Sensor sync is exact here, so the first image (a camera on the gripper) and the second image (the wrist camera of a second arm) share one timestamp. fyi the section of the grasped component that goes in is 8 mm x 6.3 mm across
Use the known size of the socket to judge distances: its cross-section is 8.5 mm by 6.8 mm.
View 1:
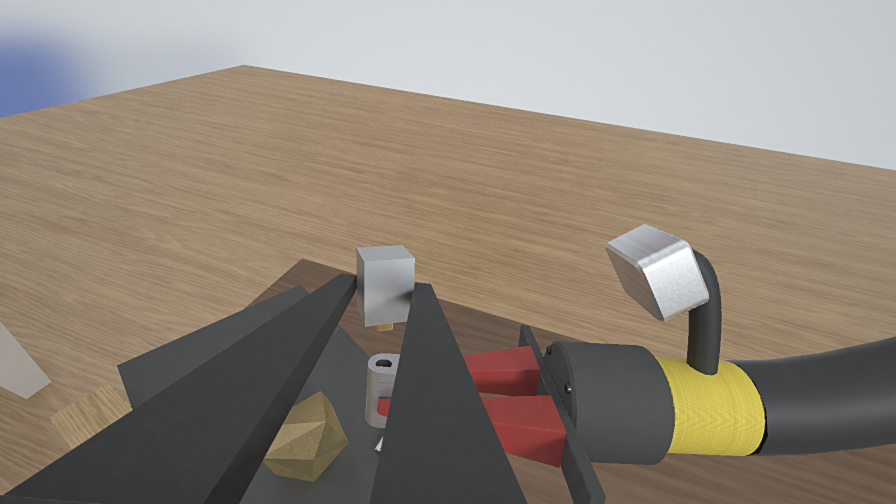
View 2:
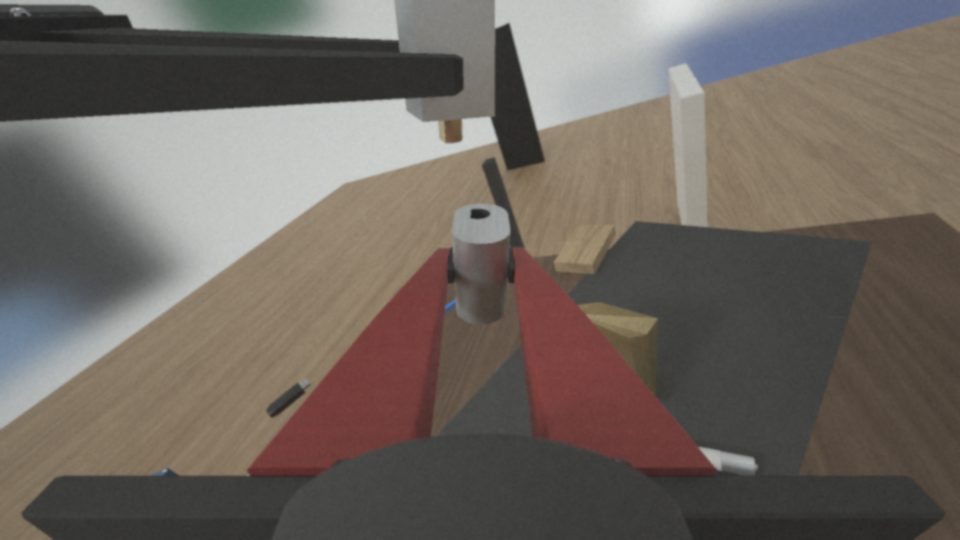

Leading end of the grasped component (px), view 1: [384, 328]
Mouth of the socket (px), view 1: [383, 363]
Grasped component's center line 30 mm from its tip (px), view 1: [384, 267]
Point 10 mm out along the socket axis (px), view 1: [384, 346]
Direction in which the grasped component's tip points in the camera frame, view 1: [-0.05, 0.95, 0.29]
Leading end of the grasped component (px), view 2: [449, 140]
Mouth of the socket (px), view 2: [477, 213]
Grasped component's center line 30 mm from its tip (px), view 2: [442, 18]
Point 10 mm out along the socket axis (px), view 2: [477, 185]
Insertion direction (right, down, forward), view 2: [0.00, 0.83, 0.56]
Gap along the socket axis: 24 mm
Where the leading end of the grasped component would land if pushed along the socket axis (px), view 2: [453, 213]
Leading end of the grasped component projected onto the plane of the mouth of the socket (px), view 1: [381, 373]

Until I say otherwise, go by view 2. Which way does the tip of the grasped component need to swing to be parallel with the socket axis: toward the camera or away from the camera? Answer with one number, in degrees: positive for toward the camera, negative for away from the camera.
-3

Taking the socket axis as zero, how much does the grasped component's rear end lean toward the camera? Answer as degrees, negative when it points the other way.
-3

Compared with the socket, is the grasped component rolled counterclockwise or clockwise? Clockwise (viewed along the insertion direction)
Counterclockwise
